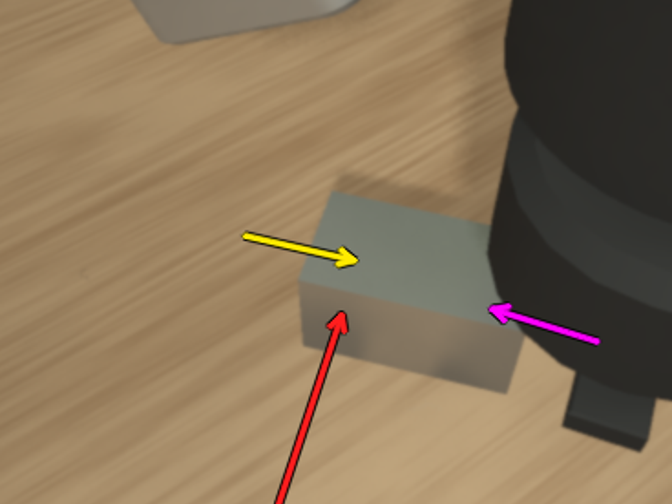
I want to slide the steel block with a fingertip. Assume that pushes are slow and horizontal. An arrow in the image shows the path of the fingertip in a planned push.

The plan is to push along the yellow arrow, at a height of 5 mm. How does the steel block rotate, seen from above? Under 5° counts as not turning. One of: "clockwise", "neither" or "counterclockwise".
clockwise
